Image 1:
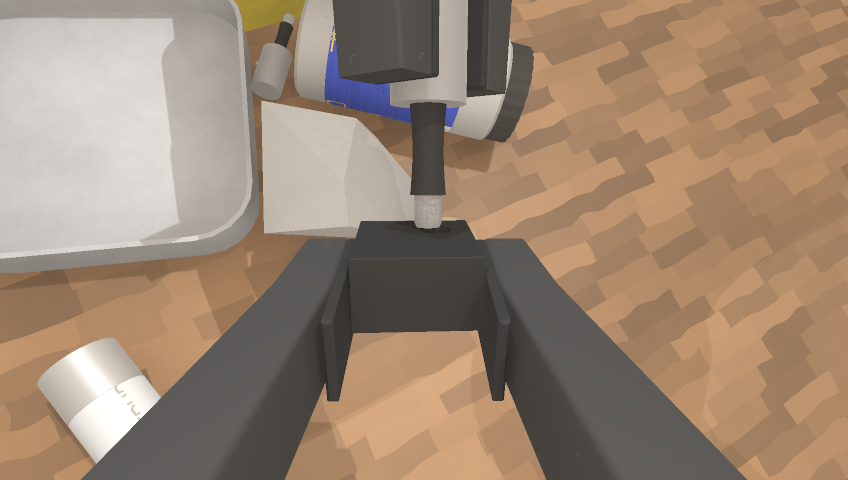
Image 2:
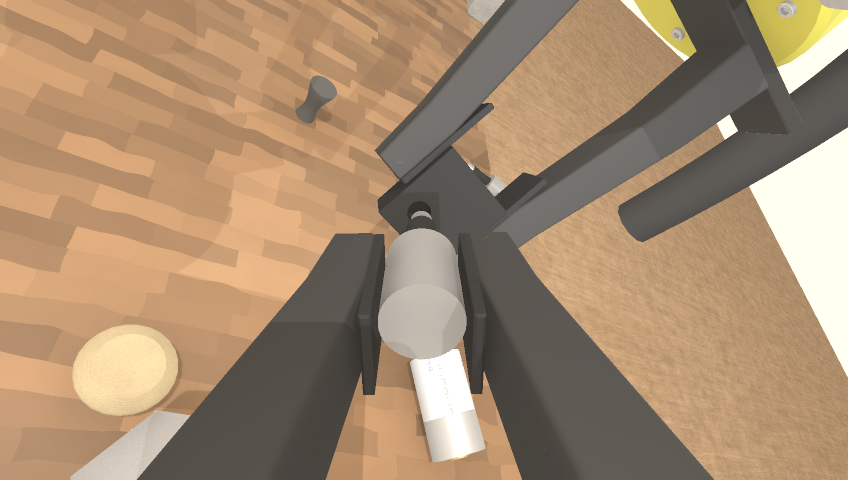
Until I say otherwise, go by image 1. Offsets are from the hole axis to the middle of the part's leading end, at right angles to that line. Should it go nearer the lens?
Yes
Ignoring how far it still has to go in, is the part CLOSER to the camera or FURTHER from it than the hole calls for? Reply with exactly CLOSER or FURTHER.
FURTHER
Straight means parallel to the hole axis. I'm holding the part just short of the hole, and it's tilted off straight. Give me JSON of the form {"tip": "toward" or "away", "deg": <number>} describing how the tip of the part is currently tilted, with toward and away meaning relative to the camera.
{"tip": "toward", "deg": 7.5}
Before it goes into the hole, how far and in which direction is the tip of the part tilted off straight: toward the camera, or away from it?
7.5° toward the camera
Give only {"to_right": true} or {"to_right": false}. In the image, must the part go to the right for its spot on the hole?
{"to_right": true}
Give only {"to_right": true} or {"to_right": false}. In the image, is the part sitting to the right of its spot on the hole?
{"to_right": false}
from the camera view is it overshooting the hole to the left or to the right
to the left
